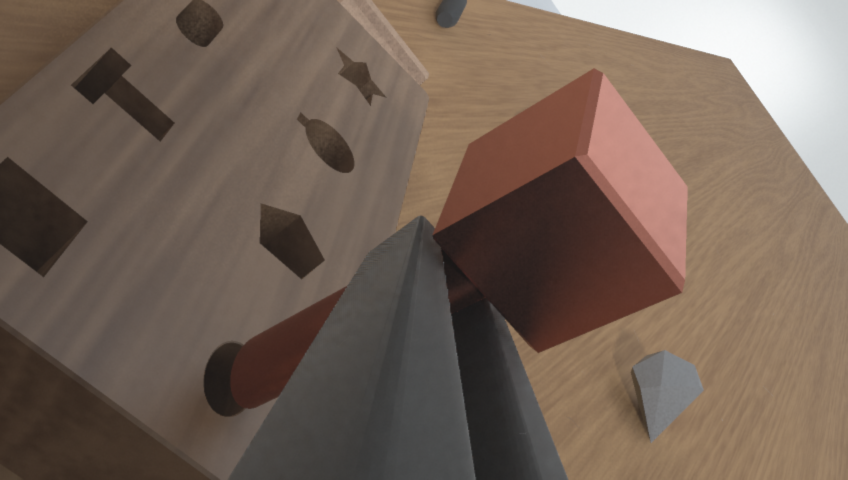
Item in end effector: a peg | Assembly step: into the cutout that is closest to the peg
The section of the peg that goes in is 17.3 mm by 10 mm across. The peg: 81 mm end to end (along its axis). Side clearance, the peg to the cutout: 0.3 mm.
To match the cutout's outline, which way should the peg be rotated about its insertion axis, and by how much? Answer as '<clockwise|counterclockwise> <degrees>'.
counterclockwise 2.3
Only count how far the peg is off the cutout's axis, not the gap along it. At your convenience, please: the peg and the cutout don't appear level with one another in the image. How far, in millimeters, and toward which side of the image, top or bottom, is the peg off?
Toward the bottom, 1.8 mm
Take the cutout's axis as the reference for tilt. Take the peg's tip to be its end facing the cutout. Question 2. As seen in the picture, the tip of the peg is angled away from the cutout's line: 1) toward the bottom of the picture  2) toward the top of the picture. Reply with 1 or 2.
2
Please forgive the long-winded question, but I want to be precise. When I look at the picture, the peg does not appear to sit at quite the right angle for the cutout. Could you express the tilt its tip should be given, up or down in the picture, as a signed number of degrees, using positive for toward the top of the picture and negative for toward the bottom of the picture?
-6.2°
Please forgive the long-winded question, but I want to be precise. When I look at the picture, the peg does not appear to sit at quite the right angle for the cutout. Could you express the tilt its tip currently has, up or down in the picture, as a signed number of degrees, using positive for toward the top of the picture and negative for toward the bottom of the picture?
+6.2°
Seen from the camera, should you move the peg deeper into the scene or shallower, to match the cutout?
Shallower
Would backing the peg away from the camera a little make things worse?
Yes
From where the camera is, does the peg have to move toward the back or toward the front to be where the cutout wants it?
front
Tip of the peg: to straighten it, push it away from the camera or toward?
Toward
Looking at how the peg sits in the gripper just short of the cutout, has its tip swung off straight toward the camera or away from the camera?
Its tip has swung 6.2° away from the camera.
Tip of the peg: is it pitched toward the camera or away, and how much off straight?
Away, 6.2°
